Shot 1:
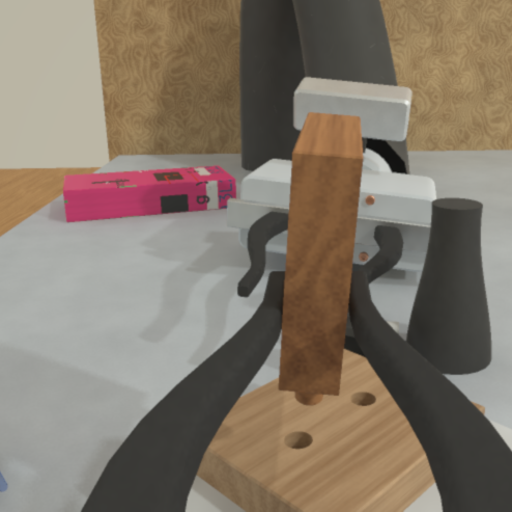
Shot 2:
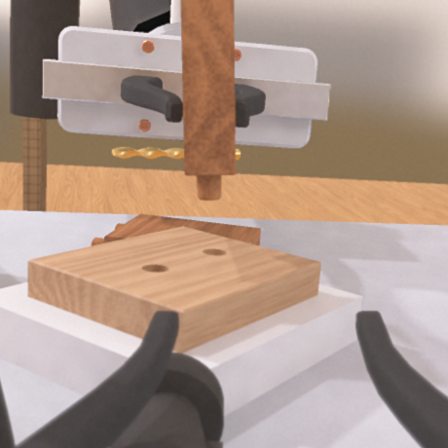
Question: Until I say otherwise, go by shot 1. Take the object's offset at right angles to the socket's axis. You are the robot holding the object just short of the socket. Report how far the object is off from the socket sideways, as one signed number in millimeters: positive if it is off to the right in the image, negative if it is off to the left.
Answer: -5.1 mm
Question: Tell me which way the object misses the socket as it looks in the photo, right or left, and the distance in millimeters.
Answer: Left, 5.1 millimeters
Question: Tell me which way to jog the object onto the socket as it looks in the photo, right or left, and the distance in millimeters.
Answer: Right, 5.1 millimeters
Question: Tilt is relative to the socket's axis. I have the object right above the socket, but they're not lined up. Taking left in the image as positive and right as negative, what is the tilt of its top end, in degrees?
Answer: -4°
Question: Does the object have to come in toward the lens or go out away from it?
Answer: out
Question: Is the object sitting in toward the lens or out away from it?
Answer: in
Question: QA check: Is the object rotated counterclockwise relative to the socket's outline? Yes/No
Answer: Yes
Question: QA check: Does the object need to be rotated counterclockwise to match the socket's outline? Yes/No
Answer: No
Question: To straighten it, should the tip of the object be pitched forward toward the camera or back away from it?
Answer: The tip should be pitched forward toward the camera.
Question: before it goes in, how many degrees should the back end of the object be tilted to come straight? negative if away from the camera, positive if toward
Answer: -5°
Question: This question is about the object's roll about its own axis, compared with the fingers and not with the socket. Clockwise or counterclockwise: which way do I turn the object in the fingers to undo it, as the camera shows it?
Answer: counterclockwise
